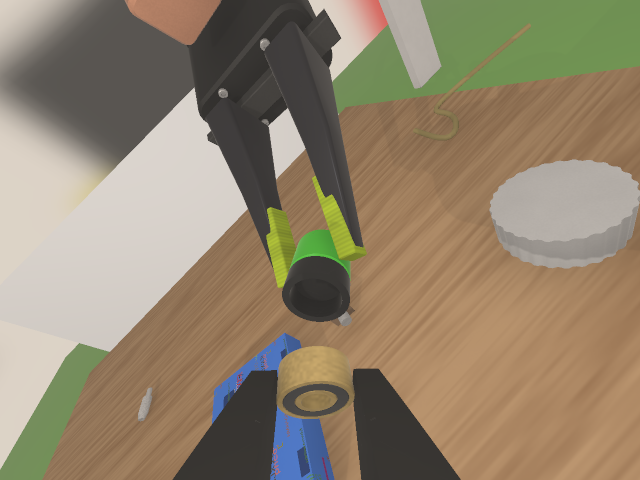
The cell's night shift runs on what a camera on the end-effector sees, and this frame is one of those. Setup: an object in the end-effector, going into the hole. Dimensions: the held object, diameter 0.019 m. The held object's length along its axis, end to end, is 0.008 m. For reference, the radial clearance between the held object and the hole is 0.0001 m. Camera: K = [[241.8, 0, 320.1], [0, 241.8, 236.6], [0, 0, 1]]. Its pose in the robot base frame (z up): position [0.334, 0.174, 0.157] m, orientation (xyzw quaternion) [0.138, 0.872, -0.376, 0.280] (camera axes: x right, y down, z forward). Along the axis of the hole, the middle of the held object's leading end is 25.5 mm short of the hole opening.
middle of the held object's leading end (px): [314, 367]
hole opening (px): [315, 298]
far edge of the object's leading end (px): [311, 386]
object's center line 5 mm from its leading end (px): [315, 387]
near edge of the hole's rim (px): [318, 279]
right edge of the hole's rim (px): [341, 303]
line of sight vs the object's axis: 60°
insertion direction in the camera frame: [0.11, -0.52, 0.85]
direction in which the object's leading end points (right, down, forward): [-0.08, -0.53, 0.85]
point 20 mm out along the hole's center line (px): [306, 349]
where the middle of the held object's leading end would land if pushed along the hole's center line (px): [323, 298]
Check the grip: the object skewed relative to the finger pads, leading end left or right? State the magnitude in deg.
3° left
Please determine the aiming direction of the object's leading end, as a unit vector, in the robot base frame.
[0.15, -0.98, -0.12]
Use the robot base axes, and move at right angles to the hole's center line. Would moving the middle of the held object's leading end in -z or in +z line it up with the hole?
+z
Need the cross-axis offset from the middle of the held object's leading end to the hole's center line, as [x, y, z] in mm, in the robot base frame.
[2.8, -0.3, 1.1]
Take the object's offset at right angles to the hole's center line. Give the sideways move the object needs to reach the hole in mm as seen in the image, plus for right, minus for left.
-2.8 mm
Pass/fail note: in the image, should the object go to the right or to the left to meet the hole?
To the left
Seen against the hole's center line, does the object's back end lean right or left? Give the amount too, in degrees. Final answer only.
11° right
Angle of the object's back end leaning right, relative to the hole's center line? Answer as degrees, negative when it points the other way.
+11
